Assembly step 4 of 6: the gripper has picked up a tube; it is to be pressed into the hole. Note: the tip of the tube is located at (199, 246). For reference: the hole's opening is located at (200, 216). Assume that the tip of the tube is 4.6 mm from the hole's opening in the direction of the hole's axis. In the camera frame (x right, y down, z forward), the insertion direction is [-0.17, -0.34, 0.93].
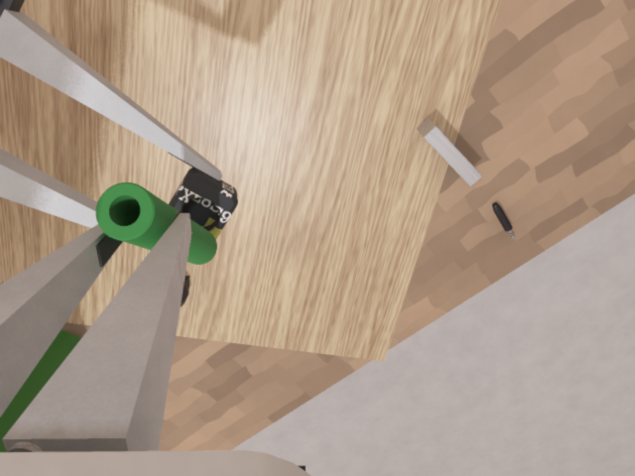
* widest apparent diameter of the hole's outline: 38 px
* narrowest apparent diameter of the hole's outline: 35 px
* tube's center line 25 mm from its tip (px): (187, 241)
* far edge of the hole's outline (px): (197, 233)
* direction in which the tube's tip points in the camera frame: [-0.01, 0.12, 0.99]
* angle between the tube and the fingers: 31°
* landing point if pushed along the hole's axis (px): (199, 243)
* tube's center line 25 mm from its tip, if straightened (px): (197, 265)
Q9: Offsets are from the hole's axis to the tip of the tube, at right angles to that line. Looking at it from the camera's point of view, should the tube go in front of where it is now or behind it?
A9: front
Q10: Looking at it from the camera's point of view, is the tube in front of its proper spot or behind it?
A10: behind
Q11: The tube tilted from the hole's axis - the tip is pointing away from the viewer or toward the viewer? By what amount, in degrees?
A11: 26° away
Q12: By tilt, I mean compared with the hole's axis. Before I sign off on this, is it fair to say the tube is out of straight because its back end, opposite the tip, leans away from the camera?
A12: No
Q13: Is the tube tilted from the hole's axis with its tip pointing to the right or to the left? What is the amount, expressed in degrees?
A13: 13° right
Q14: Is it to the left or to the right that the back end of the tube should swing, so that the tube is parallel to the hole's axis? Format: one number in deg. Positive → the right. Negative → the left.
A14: 13
